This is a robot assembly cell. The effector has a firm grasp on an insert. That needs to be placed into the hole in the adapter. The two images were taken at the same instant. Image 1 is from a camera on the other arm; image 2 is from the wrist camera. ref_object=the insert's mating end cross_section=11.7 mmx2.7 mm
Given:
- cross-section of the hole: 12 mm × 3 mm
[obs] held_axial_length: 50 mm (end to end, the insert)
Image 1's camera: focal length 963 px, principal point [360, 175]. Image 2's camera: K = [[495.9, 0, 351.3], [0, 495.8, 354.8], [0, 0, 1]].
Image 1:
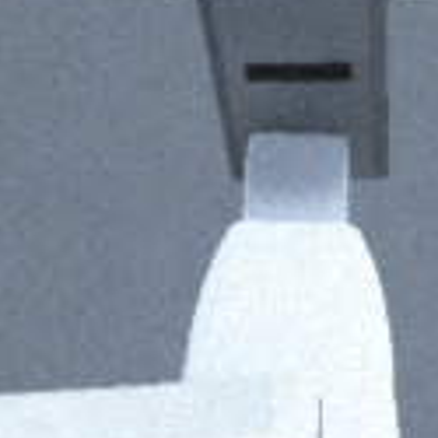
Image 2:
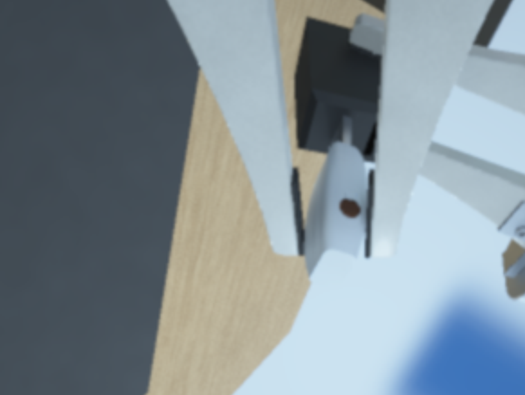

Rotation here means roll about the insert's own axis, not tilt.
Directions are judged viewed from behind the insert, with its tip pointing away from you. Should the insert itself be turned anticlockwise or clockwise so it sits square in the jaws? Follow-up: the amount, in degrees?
anticlockwise, 22.2°
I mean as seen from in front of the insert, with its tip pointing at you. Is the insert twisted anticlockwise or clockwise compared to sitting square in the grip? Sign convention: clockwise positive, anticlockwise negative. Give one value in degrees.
-22.2
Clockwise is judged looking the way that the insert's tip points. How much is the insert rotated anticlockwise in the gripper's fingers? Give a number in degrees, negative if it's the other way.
-22.2
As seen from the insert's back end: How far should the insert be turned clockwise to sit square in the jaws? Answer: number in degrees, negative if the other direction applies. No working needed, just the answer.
-22.2
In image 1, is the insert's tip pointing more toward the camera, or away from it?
away
